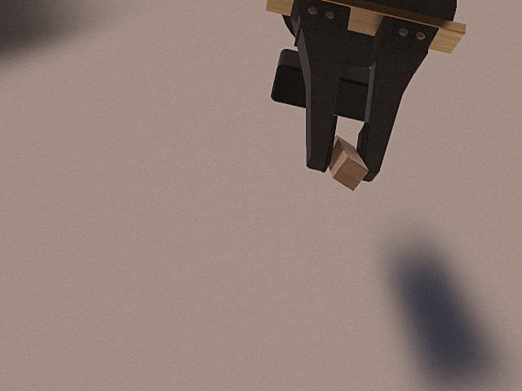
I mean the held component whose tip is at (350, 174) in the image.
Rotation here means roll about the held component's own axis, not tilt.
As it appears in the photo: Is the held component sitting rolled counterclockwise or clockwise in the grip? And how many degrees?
20.2 degrees clockwise
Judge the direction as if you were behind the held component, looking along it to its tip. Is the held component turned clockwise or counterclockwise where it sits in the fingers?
counterclockwise
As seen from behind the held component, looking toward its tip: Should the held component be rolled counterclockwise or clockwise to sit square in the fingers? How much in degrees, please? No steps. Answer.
20.2 degrees clockwise
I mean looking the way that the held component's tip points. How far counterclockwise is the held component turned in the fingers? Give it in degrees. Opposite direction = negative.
+20.2
